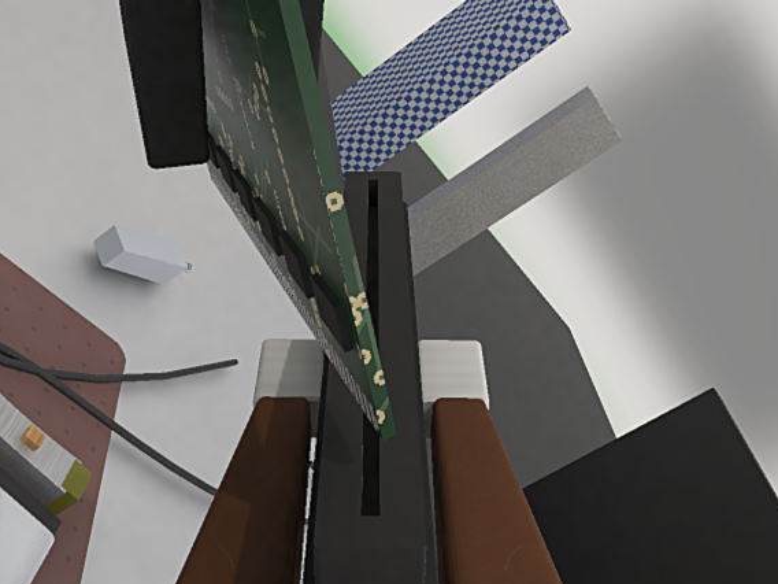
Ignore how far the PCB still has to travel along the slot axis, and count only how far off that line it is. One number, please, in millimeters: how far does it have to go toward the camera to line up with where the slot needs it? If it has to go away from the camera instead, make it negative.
+2.8 mm
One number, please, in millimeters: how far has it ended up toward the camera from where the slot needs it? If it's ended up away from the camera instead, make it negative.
-2.8 mm
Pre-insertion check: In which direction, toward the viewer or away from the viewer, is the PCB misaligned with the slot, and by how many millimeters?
Away from the viewer, 2.8 mm
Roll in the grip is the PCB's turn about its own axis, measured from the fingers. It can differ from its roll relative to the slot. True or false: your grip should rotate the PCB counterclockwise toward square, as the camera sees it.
False
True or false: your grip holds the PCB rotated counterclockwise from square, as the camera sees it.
True
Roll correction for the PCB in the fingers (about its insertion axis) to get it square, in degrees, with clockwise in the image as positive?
3°
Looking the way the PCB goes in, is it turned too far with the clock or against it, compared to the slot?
Against it
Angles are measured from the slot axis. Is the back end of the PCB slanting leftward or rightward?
It slants leftward.
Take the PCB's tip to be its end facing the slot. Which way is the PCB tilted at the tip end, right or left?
Right
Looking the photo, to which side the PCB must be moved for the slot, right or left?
Right
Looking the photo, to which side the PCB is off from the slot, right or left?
Left
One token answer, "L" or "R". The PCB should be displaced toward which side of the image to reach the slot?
R
